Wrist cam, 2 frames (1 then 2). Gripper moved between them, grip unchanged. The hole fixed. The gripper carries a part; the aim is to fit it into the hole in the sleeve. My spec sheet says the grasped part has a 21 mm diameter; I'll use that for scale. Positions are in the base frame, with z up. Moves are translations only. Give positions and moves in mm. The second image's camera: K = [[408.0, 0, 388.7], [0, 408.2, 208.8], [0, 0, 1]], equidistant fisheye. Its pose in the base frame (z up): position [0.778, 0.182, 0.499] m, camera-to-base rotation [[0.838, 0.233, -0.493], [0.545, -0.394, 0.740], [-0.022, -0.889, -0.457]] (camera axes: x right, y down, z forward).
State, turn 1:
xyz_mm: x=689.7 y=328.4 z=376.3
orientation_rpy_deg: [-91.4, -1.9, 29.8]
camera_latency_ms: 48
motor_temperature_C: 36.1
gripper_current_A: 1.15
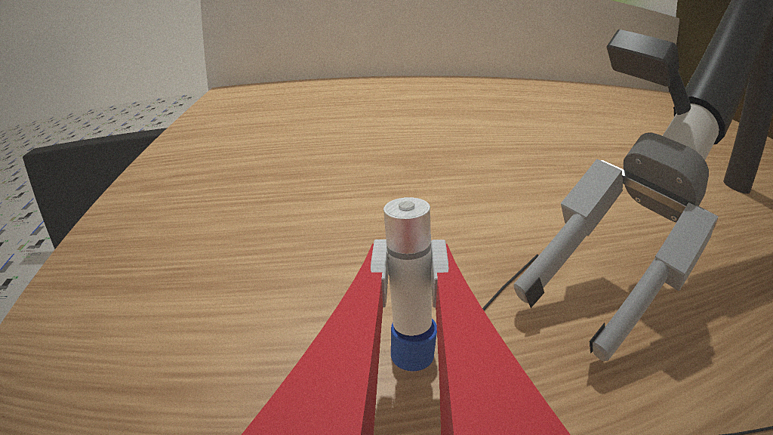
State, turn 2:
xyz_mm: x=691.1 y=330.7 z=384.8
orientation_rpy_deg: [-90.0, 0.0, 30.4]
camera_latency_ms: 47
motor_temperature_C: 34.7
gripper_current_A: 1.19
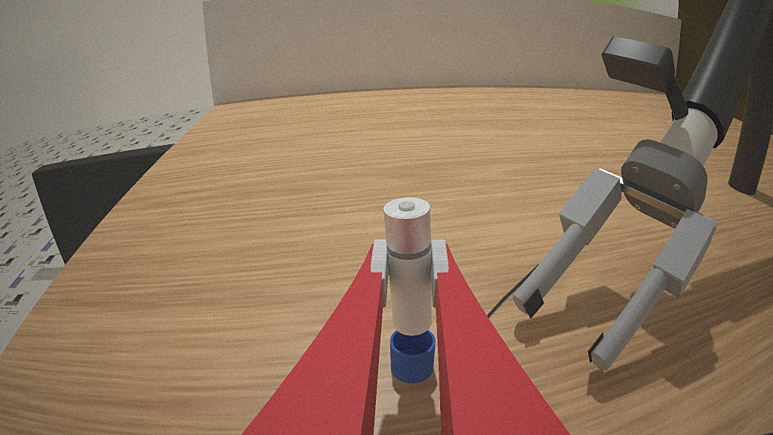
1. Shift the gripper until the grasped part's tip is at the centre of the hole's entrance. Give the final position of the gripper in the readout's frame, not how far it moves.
x=688.7 y=335.8 z=365.2
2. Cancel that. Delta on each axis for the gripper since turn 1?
x=1.4 y=2.3 z=8.5
